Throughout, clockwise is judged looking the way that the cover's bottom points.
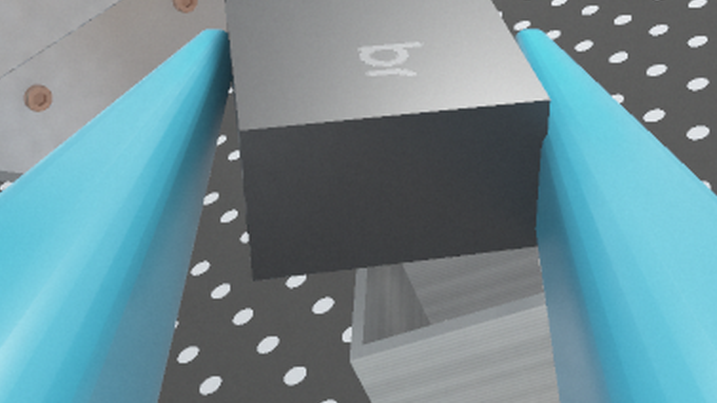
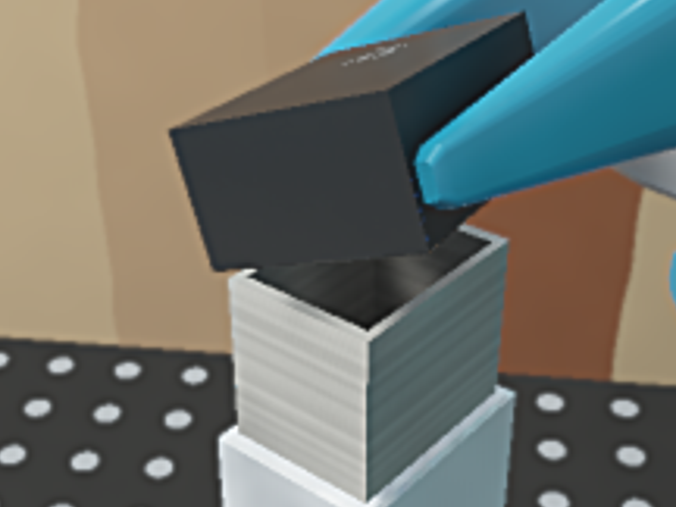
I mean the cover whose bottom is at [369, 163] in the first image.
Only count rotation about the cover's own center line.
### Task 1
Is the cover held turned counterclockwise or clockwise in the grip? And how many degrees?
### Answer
Counterclockwise, 11°

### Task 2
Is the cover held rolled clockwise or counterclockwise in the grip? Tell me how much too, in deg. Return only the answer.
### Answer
Counterclockwise, 11°
